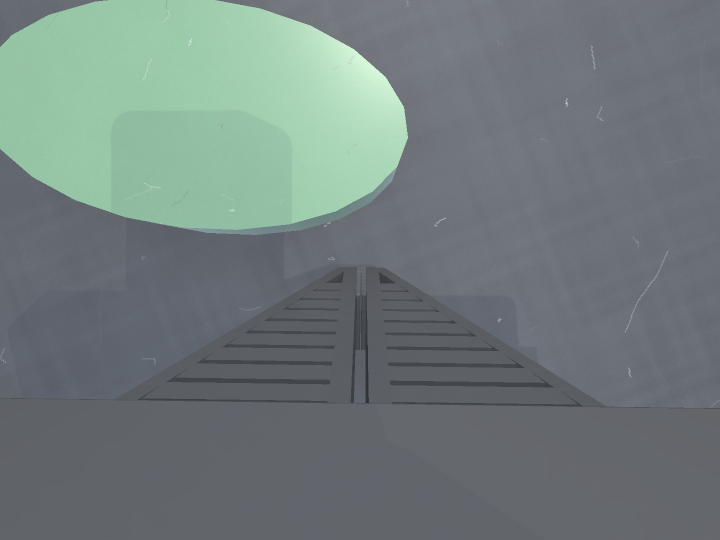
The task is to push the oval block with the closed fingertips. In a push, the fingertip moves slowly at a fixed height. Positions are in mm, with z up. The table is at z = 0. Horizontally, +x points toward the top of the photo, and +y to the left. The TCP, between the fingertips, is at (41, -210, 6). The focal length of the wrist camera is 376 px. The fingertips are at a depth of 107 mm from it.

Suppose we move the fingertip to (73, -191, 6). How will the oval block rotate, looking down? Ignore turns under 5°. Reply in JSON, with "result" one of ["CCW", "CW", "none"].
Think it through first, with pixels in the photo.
The push goes from (361, 293) to (293, 179).
In the photo, it goes mostly up.
The center of mass is at (206, 125). Projected to the push's height, it's at (210, 129).
The push's line passes right of the center of mass.
Pushing up, right of the center of mass, turns it counterclockwise.
Answer: {"result": "CCW"}
